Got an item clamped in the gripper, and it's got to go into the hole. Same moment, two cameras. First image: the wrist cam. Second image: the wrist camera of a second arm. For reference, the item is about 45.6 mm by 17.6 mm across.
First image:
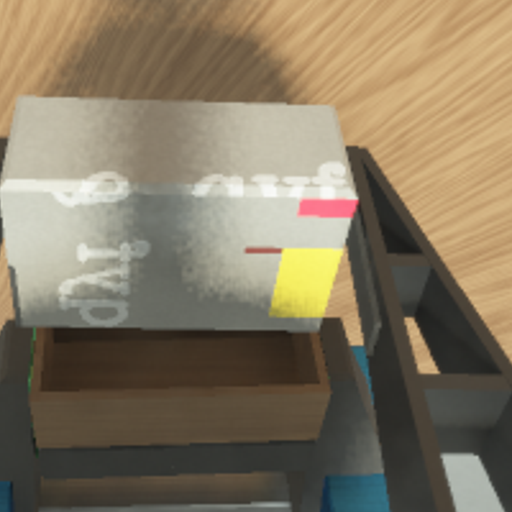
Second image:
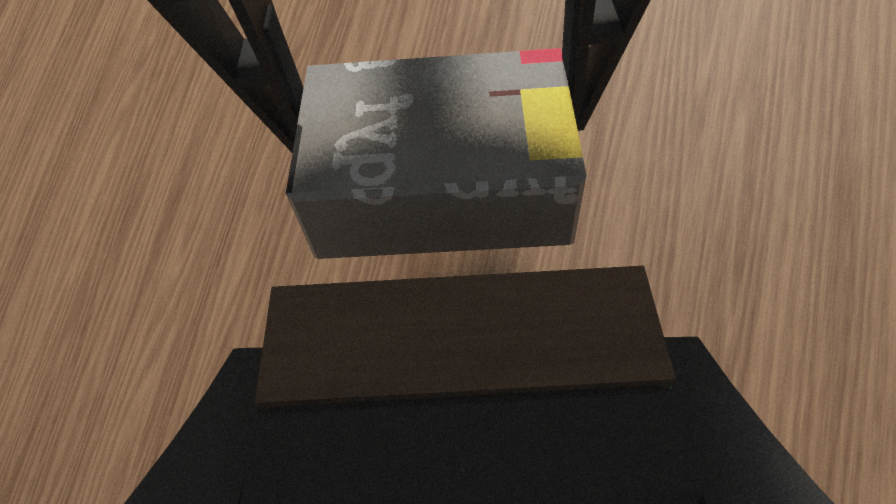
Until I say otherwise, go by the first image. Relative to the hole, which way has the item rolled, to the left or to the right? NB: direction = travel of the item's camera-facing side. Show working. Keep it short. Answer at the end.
Across its leading end, its midline runs from [30, 280] to [303, 286]
Matched to the hole, that would run from [29, 284] to [302, 282]
So it's rolled about 2° to the left
=> Left

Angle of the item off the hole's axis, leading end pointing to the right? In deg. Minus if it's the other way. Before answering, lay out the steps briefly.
Leading end at [167, 283]
30 mm back along its center line: [178, 151]
If it were straight, that would be at [172, 150]
The difference has a component of 5.3 px to the right
At about 7.35 px/mm, that's 5.3 / 7.35 = 0.7 mm
Its rear end leans asin(0.7 / 30) = 1° that way, so its leading end points to the left
=> -1

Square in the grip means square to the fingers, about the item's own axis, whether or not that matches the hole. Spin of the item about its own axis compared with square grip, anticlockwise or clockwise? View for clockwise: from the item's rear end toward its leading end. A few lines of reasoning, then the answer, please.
Across its leading end, its midline runs from [30, 280] to [303, 286]
Square in the fingers, that would run from [30, 276] to [303, 290]
So it's rolled about 2° anticlockwise
=> Anticlockwise

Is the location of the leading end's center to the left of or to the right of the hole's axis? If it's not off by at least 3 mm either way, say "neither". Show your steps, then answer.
Leading end at [167, 283], hole at [178, 338]
Gap along the axis ≈ 16.6 mm
Pushed straight in, it lands at [165, 341]
Its miss has a component of 13.1 px to the left
Scale that way ≈ 5.78 px/mm
Offset = 13.1 / 5.78 = 2.3 mm
=> neither

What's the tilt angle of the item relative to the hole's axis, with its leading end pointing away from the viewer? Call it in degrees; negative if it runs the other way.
0

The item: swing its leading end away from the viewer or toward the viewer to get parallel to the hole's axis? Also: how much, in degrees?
0°

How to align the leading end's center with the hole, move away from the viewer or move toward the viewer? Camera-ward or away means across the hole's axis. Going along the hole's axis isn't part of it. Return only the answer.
Away

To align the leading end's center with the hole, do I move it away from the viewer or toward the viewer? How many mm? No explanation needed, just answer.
0.6 mm away

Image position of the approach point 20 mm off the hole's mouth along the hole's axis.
[182, 267]

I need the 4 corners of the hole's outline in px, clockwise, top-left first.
[48, 296], [301, 291], [320, 384], [39, 392]

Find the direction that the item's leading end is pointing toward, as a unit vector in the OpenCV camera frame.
[-0.05, 0.77, 0.64]

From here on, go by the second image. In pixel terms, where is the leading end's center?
[439, 224]

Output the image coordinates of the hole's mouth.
[459, 315]

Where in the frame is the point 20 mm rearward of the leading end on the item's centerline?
[437, 136]

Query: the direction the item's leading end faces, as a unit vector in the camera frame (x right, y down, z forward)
[0.02, 0.82, -0.57]

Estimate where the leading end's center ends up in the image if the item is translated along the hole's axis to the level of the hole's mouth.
[443, 314]

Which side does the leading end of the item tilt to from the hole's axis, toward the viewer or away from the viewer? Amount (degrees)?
0°
